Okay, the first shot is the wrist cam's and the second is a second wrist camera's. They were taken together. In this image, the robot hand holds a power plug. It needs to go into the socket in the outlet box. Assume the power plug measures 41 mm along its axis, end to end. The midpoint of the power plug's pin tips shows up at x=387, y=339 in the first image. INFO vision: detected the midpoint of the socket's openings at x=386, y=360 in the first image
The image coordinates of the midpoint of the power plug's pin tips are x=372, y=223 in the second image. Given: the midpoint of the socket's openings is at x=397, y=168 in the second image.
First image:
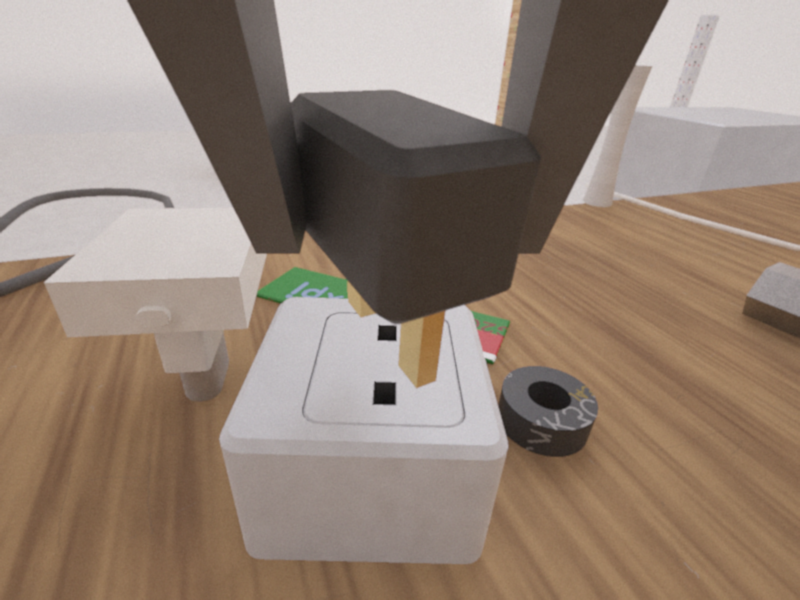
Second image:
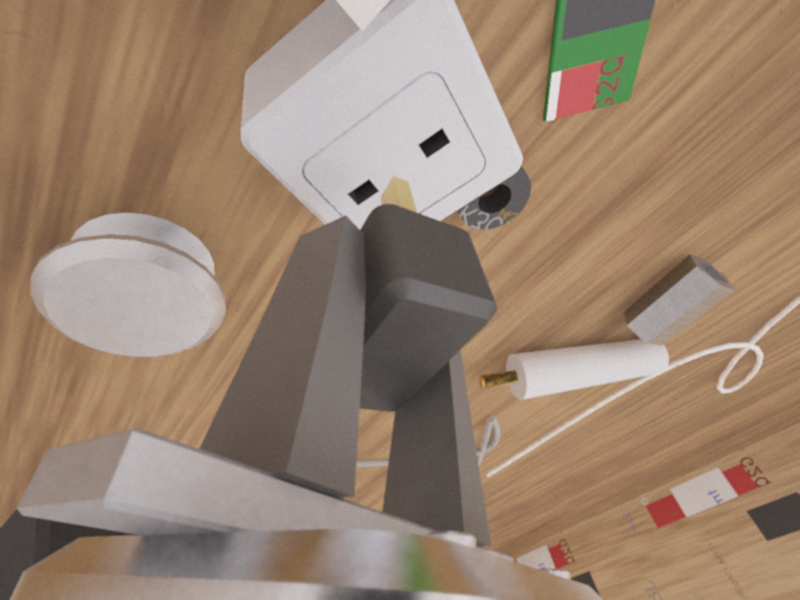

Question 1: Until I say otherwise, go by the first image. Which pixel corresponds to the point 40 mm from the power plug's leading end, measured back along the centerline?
x=396, y=116
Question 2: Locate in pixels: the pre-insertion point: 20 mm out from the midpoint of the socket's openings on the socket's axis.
x=388, y=283
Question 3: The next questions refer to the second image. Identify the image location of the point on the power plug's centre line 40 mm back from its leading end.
x=397, y=362
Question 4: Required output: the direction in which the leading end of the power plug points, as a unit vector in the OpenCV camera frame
[-0.15, -0.76, 0.63]
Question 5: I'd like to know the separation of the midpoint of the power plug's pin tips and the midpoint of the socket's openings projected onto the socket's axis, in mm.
13.5 mm
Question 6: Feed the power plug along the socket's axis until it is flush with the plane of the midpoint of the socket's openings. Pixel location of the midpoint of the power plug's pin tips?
x=364, y=192
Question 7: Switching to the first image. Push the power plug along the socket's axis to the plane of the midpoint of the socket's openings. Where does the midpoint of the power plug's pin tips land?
x=385, y=392
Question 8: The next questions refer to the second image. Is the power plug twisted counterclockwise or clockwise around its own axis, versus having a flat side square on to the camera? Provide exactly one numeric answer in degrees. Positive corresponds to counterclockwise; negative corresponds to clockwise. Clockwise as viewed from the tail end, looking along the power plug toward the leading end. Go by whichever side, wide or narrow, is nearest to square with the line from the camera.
-34
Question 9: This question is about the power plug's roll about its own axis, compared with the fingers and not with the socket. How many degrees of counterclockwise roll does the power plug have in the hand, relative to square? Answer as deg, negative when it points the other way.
29
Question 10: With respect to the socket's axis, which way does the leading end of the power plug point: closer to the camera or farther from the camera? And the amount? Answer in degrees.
closer, 2°
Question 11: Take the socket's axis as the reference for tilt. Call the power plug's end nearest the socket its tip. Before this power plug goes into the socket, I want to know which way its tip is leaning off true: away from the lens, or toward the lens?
Toward the lens
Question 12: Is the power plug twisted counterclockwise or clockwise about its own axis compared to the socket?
counterclockwise
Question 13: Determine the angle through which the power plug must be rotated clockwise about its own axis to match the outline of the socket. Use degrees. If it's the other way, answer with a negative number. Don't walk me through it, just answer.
29
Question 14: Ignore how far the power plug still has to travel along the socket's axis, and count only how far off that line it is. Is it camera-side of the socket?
No.
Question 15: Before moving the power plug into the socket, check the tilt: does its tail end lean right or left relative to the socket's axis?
left
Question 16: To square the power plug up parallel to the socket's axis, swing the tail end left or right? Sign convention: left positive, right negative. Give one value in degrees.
-3
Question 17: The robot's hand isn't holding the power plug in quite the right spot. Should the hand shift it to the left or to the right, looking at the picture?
It should shift it to the right.
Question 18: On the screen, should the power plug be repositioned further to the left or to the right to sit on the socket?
It should be repositioned further to the right.
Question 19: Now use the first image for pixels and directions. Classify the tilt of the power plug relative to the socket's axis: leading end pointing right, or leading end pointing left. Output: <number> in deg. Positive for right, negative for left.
0
